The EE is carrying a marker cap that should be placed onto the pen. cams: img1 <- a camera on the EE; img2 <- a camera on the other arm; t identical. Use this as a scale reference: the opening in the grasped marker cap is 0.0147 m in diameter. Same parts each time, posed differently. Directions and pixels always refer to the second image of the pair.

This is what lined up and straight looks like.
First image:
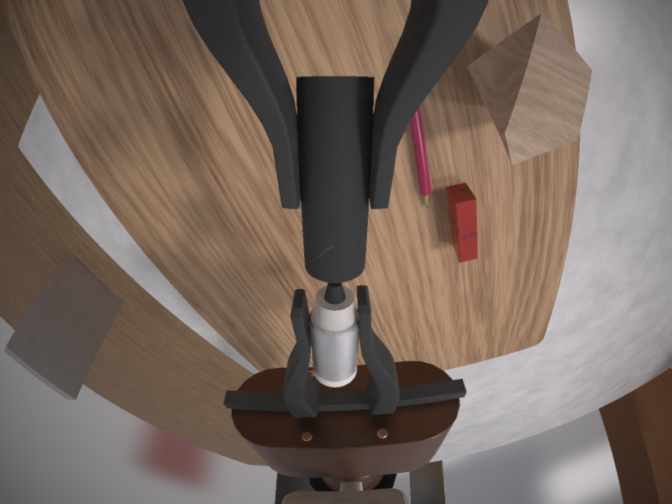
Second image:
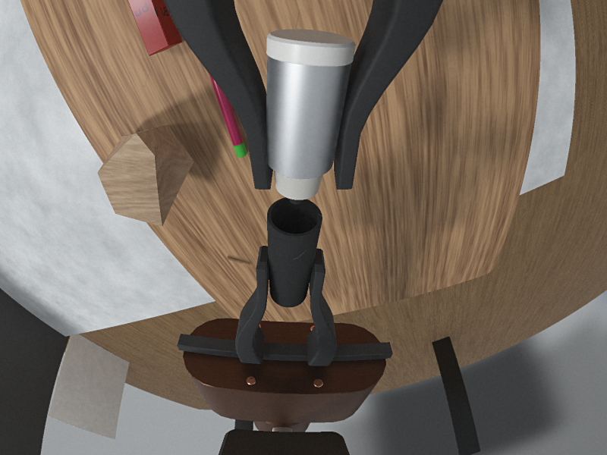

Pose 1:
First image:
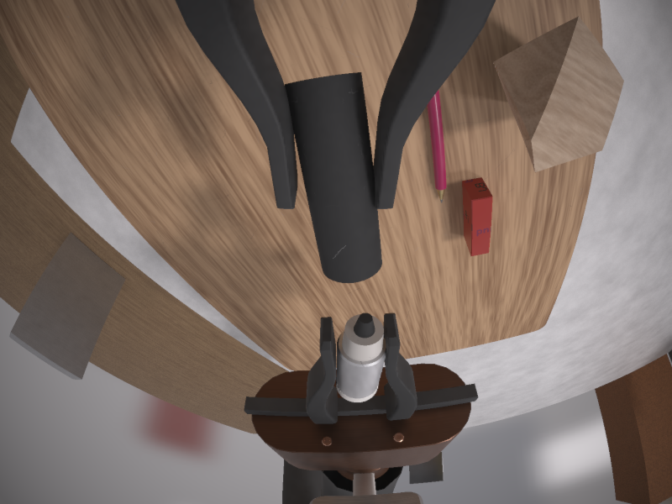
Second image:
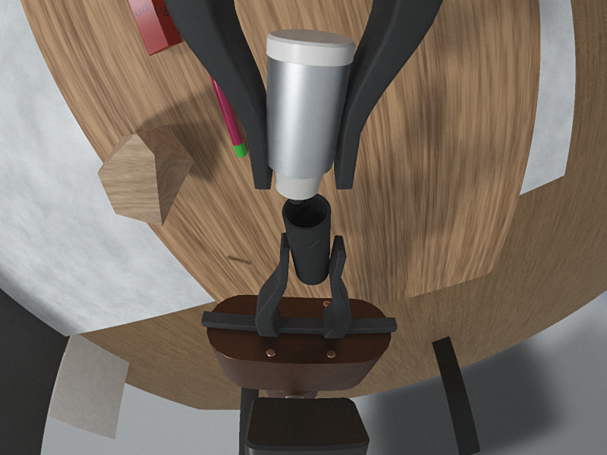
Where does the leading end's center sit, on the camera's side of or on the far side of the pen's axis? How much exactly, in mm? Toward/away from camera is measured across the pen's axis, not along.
Far side, 9 mm
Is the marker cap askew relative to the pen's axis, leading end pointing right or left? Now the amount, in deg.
Left, 8 deg
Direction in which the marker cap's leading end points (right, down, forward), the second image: [-0.07, -0.54, -0.84]
